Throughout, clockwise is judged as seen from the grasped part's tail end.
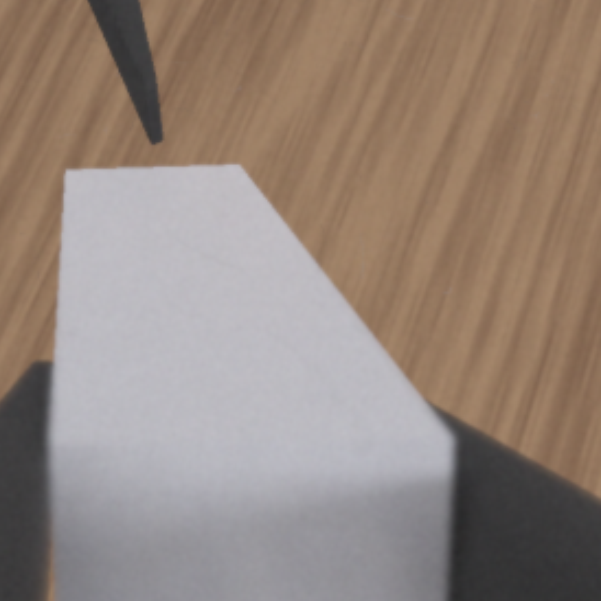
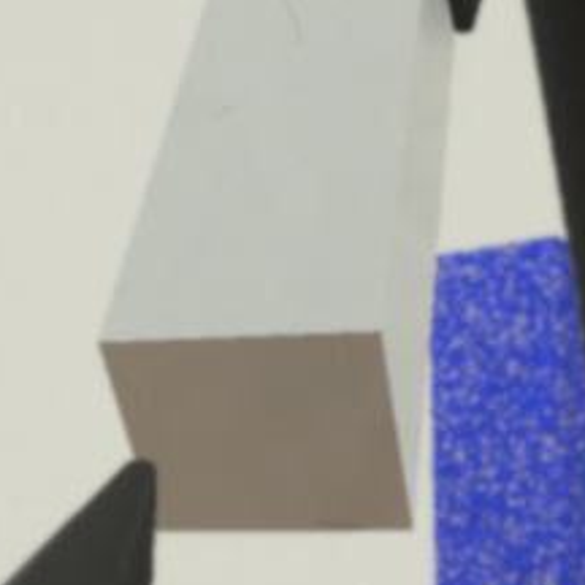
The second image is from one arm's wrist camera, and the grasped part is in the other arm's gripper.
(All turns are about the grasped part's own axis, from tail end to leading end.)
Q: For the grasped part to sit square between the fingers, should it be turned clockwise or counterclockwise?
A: Clockwise
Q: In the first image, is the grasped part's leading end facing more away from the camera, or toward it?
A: Away
